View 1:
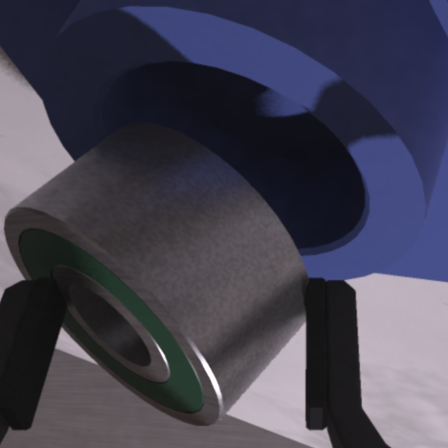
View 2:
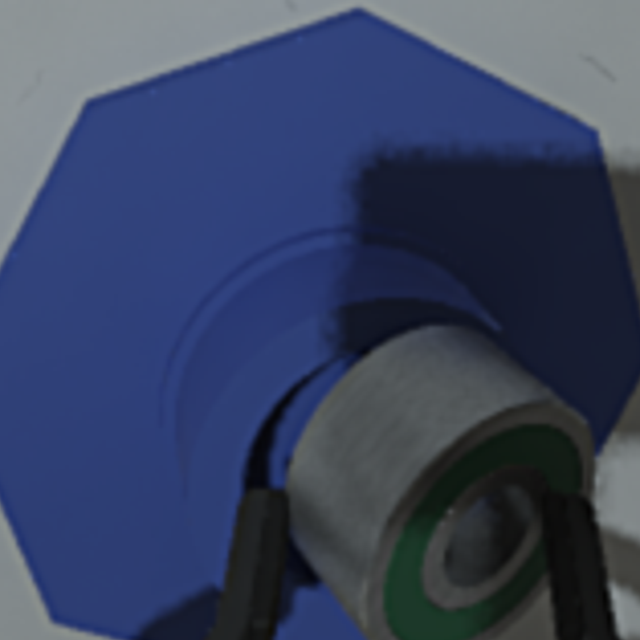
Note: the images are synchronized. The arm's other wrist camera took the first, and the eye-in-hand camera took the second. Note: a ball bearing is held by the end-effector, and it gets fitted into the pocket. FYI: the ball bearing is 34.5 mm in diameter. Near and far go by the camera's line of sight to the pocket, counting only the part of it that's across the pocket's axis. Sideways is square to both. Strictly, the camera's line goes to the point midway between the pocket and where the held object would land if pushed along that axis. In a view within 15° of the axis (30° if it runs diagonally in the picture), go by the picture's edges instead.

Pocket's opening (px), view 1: [230, 174]
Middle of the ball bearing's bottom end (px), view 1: [204, 238]
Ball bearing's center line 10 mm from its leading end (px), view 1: [151, 287]
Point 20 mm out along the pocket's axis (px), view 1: [167, 310]
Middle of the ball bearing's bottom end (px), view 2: [403, 447]
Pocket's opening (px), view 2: [375, 472]
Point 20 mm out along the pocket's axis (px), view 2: [421, 572]
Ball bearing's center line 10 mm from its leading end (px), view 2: [450, 497]
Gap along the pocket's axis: 6 mm
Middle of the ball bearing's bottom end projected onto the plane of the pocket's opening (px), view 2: [390, 422]
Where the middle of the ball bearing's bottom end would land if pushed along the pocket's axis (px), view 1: [221, 202]

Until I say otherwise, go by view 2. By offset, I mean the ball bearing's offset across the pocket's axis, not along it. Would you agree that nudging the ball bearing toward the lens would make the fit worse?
Yes

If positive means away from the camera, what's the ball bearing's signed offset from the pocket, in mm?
-6 mm

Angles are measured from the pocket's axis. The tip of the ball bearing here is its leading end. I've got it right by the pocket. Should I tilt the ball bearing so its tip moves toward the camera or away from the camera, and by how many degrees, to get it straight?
Tip away from the camera, 15°

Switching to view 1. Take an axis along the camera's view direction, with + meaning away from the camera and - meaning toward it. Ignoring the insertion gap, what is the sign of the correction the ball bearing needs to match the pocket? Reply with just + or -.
-

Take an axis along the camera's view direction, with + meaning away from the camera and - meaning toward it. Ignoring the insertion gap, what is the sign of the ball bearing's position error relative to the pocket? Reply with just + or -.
+
